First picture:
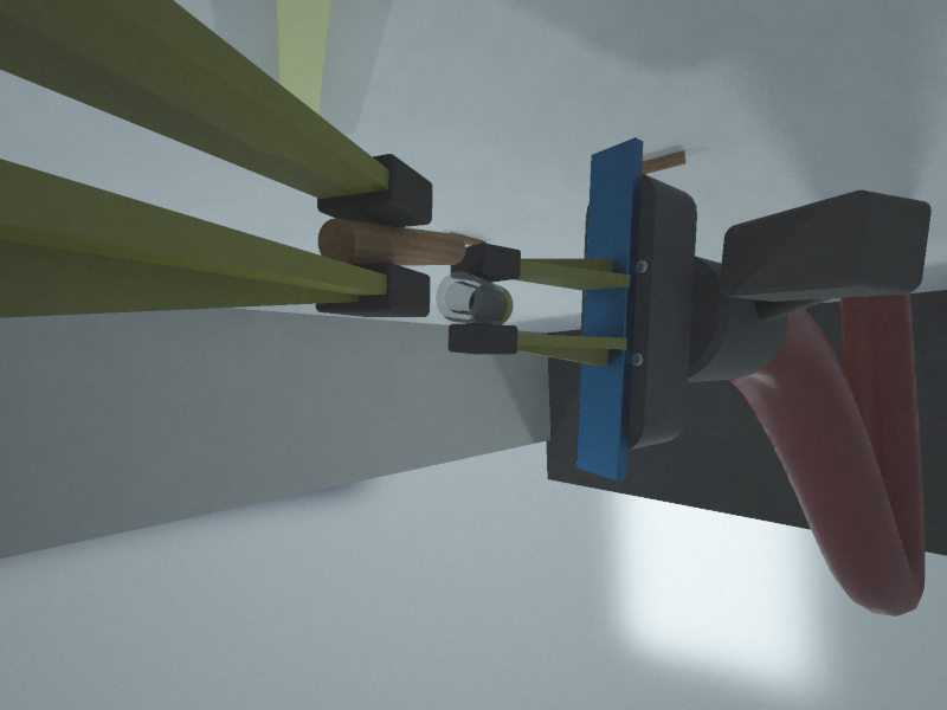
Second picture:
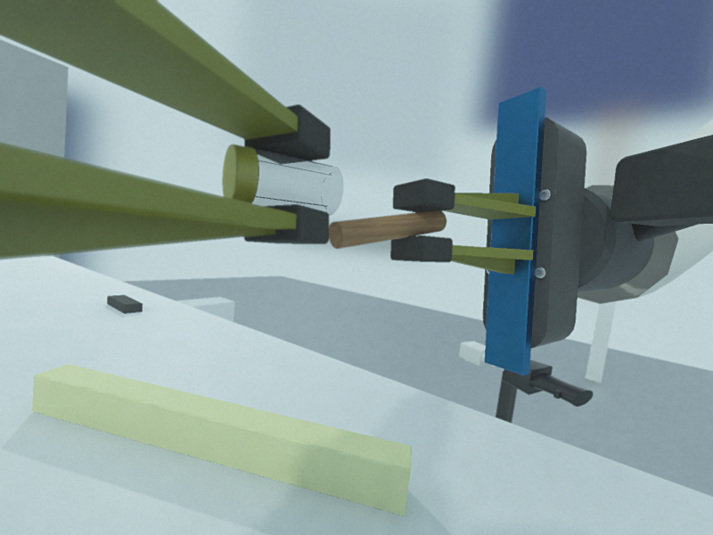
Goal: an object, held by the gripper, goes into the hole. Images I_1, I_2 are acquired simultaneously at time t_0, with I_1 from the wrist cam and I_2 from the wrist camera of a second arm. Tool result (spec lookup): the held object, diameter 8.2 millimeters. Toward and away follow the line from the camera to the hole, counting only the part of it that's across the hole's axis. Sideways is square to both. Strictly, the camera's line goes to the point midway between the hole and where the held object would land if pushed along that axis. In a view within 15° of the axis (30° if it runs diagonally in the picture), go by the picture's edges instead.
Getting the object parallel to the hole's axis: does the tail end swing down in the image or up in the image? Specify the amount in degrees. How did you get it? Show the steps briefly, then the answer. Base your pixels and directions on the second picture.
Tip at (335, 235)
30 mm back along its center line: (408, 225)
If it were straight, that would be at (408, 240)
The difference has a component of 15.5 px up in the image
At about 2.88 px/mm, that's 15.5 / 2.88 = 5.4 mm
Its tail end leans asin(5.4 / 30) = 10° that way, so its tip points down in the image
Answer: 10° down

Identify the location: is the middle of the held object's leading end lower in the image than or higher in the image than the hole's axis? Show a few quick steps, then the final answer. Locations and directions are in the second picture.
Tip at (335, 235), hole at (330, 191)
Gap along the axis ≈ 2.7 mm
Pushed straight in, it lands at (327, 234)
Its miss has a component of 43.7 px down in the image
Scale that way ≈ 3.5 px/mm
Offset = 43.7 / 3.5 = 12.5 mm
Answer: Lower
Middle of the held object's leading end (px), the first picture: (451, 249)
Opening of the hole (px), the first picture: (458, 296)
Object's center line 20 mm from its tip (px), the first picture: (413, 247)
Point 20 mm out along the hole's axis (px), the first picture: (421, 287)
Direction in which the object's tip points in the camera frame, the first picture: [0.39, -0.20, 0.90]
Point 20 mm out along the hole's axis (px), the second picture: (383, 200)
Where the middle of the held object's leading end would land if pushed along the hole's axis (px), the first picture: (456, 251)
